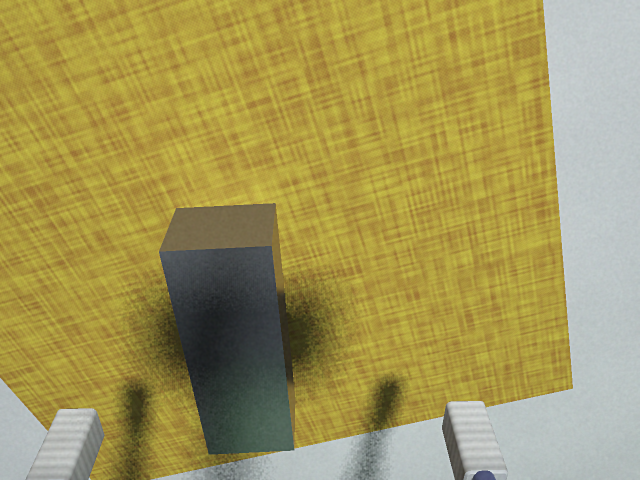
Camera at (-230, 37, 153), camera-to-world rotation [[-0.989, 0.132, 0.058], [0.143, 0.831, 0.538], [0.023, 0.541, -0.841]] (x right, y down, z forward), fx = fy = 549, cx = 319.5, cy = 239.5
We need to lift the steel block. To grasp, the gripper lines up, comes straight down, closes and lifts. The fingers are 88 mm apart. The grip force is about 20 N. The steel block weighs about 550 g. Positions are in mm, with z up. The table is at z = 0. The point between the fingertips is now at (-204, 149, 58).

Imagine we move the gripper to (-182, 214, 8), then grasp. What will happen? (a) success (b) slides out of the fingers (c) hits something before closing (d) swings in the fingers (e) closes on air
e

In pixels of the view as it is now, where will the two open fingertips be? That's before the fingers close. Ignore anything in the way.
(144, 430) and (364, 426)
